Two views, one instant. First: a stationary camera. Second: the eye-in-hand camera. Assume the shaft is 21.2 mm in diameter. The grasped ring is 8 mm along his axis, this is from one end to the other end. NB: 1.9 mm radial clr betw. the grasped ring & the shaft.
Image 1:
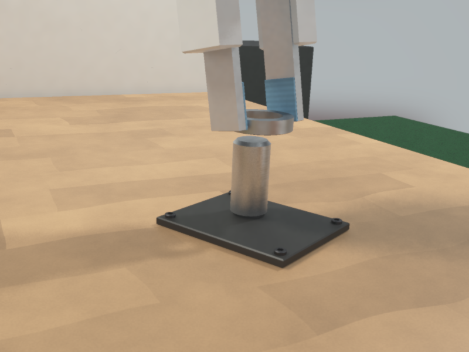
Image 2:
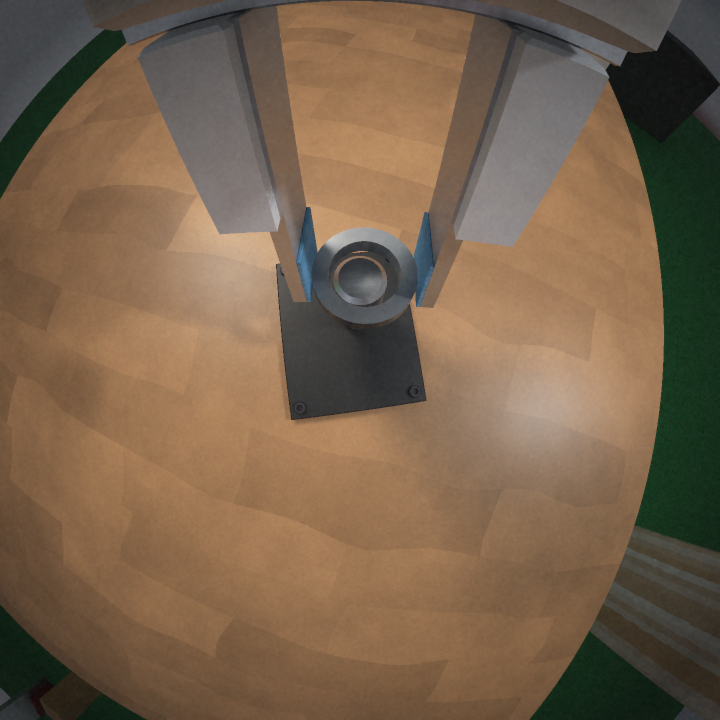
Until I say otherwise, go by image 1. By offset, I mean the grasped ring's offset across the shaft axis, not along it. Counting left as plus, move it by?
3.8 mm
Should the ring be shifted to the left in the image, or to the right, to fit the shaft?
It should be shifted to the left.
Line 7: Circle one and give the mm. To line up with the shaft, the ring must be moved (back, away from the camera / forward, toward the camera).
Back, away from the camera, 2.0 mm
